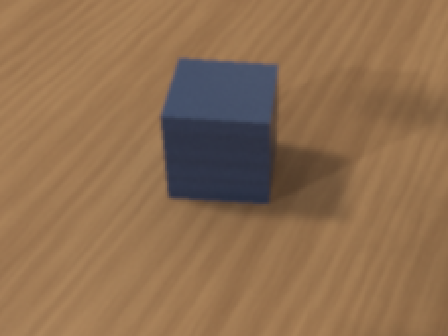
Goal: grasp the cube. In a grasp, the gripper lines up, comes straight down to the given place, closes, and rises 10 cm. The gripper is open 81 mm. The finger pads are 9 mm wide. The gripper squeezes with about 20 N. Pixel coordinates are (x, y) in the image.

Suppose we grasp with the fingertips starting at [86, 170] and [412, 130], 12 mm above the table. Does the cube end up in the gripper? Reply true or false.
true
